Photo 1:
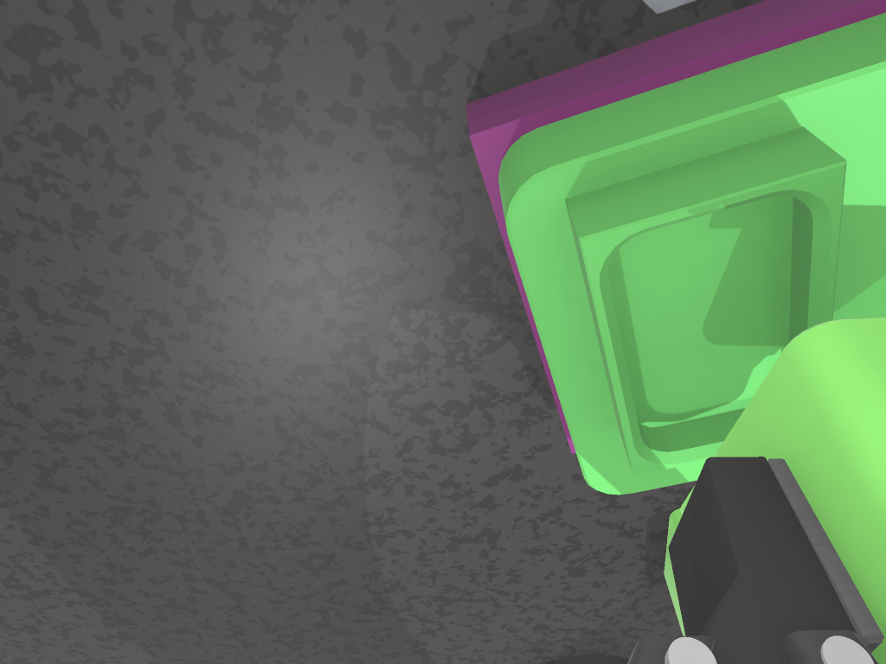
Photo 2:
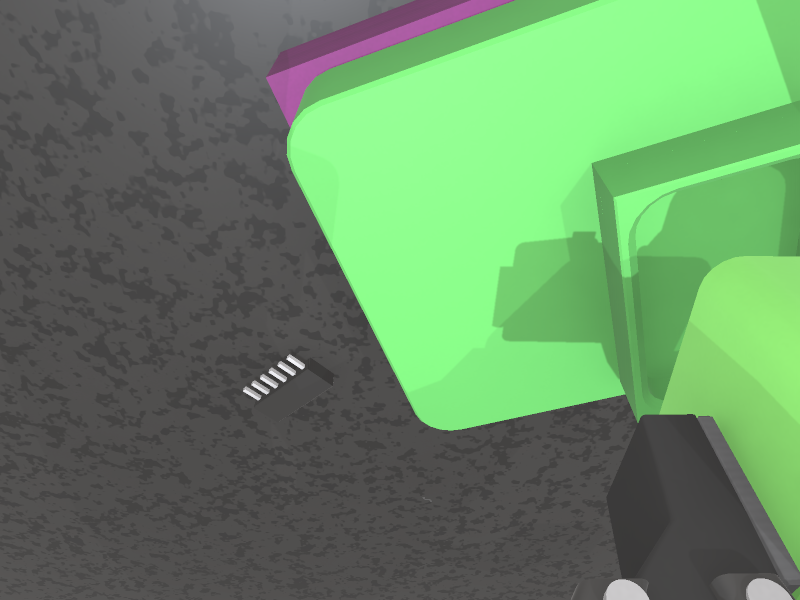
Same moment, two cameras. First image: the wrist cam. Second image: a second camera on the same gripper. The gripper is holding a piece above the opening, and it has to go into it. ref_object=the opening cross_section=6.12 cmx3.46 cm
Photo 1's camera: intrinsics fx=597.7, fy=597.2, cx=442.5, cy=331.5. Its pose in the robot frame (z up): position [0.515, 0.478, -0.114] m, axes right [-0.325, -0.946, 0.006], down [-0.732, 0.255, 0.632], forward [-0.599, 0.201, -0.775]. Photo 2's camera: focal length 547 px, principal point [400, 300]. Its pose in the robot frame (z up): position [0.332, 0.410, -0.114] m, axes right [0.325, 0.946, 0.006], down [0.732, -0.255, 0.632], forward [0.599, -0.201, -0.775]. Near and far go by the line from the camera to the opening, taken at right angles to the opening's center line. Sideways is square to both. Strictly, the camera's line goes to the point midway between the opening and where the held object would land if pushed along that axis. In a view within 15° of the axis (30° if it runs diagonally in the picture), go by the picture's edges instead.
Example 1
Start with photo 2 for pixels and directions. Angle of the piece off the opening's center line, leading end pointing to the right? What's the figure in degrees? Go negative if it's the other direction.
-4
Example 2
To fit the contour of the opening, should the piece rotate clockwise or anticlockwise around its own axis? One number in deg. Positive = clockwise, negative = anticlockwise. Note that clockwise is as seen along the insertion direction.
-19
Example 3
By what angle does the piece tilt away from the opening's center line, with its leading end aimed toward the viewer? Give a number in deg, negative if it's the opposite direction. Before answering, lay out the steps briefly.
If it were straight, the piece would be seen about 57° from end-on
It's seen about 49° from end-on
Its rear end leans 57 - 49 = 8° toward the viewer, so its leading end points away from the viewer
Final answer: -8
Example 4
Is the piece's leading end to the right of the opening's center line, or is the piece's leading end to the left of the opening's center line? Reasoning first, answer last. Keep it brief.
Leading end at [749, 398], opening at [731, 306]
Gap along the axis ≈ 23.1 mm
Pushed straight in, it lands at [695, 315]
Its miss has a component of 34.5 px to the left
Scale that way ≈ 5.24 px/mm
Offset = 34.5 / 5.24 = 6.6 mm
Final answer: Left
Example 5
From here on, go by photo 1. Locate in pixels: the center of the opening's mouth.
[718, 352]
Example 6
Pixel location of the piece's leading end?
[814, 434]
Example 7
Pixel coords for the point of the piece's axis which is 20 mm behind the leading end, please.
[880, 555]
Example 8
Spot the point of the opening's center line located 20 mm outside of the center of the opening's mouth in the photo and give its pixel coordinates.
[760, 430]
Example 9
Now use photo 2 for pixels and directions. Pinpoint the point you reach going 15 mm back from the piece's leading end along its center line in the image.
[798, 462]
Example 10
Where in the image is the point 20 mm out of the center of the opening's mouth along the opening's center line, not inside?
[783, 377]
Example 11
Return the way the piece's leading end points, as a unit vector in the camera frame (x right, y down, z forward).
[0.04, -0.51, 0.86]
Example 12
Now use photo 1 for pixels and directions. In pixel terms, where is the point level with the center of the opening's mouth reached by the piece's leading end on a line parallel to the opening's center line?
[756, 343]
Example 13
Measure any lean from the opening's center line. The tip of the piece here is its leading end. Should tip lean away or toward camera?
away
